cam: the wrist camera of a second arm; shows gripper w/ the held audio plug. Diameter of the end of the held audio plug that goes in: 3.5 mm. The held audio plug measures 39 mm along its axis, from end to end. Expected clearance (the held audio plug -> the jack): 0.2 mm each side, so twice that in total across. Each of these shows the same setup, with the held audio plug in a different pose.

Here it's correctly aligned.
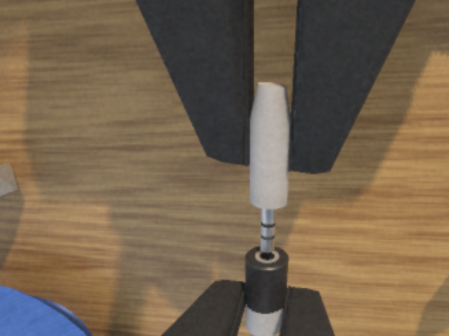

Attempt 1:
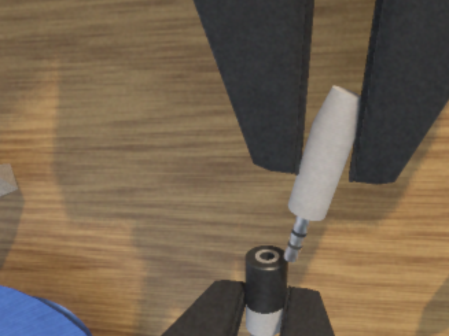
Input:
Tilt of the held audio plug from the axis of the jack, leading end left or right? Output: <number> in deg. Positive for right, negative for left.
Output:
-11.8
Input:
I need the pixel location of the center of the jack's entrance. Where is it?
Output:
[267, 256]

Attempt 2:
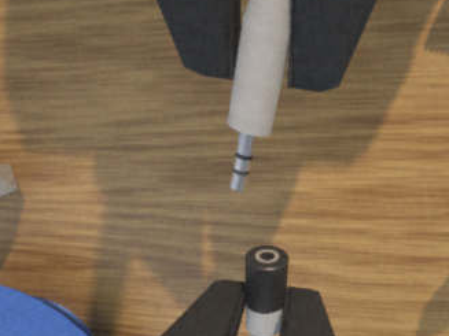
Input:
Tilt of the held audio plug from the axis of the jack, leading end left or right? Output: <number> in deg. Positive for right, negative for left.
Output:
-10.4
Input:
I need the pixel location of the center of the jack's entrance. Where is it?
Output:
[267, 256]

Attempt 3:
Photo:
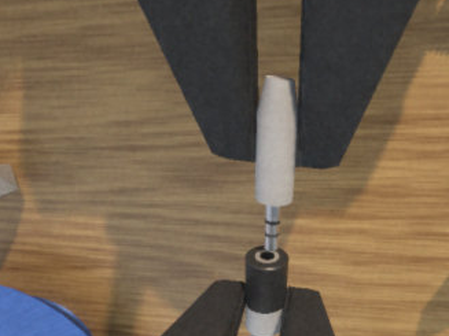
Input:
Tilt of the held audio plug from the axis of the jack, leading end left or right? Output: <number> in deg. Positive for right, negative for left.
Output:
-0.8
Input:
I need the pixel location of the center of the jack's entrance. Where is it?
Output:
[267, 256]

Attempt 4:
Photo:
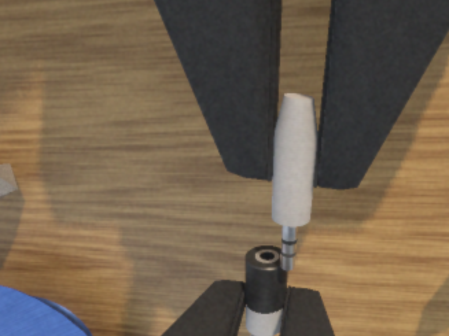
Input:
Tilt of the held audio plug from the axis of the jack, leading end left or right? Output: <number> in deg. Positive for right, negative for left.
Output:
0.0
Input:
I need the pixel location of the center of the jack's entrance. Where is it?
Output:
[267, 256]

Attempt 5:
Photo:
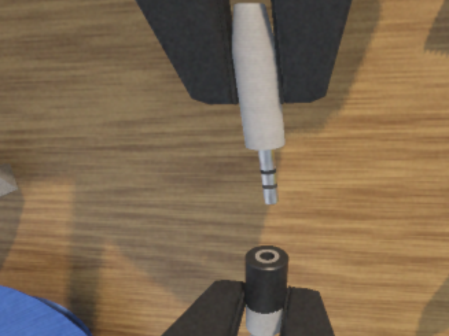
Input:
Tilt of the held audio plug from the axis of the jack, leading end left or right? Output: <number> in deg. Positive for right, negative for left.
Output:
7.6
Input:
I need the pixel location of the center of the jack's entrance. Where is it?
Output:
[267, 256]

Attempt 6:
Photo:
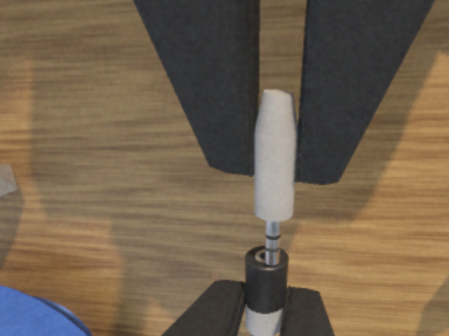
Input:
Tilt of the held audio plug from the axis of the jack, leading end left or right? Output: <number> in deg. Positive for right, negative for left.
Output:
0.0
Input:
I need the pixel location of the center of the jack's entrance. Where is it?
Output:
[267, 256]

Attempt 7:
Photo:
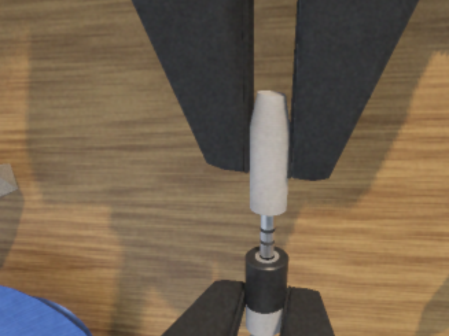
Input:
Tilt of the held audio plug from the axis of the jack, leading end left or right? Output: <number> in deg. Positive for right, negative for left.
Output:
0.0
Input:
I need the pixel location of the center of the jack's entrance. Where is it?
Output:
[267, 256]
